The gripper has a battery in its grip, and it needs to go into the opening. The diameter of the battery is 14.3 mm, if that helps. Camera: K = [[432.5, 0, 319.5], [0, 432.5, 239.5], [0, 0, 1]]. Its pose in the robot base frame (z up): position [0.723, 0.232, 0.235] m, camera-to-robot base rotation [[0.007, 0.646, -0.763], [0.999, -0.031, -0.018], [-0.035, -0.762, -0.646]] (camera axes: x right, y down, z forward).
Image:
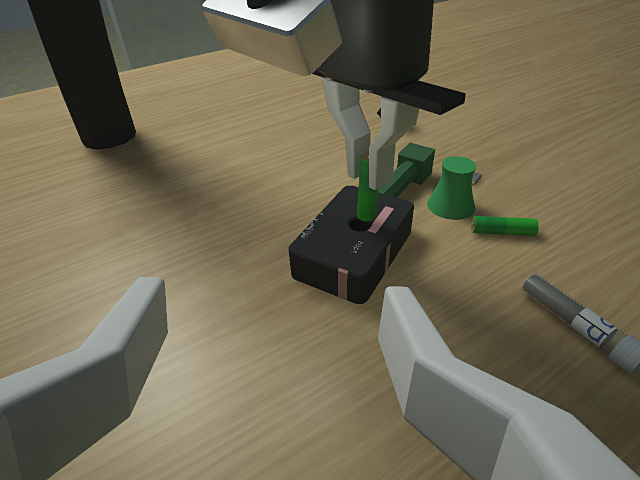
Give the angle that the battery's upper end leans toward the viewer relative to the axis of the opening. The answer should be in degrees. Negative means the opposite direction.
-3
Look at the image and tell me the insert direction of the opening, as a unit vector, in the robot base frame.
[0.00, 0.00, -1.00]
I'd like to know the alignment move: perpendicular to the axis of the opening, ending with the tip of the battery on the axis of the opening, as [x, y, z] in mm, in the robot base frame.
[1.1, -4.7, 0.0]
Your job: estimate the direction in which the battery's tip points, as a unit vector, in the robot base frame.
[0.05, -0.02, -1.00]
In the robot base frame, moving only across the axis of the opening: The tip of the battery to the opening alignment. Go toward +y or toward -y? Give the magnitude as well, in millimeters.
-y, 4.7 mm
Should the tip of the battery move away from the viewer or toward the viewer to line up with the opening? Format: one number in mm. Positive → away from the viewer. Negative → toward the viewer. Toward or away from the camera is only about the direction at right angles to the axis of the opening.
-1.6
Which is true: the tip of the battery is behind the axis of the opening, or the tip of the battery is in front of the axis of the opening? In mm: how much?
Behind, 1.6 mm
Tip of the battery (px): (366, 216)
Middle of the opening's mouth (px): (360, 223)
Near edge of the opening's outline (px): (359, 230)
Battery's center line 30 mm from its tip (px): (368, 182)
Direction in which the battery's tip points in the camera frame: [0.01, 0.79, 0.61]
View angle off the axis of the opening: 52°
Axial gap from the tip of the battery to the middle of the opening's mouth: 5.7 mm
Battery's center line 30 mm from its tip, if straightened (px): (367, 183)
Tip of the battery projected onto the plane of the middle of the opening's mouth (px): (366, 222)
